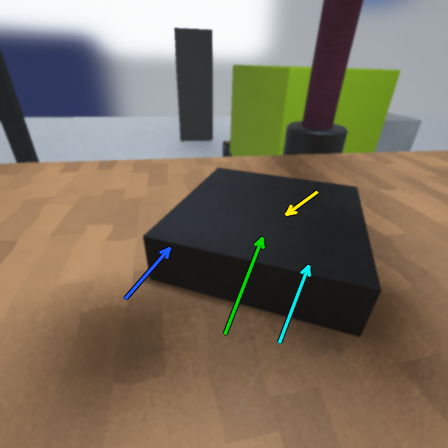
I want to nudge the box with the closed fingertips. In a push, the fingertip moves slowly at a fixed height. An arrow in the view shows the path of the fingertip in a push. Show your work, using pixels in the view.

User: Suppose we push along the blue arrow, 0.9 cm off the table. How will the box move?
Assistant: Center of mass: (267, 226)
Path: (126, 298) to (169, 248)
Looking along the push, its line passes 4.9 cm left of the center of mass.
Pushing on the left turns it clockwise.
Answer: It slides, and turns clockwise by about 15° (seen from above).
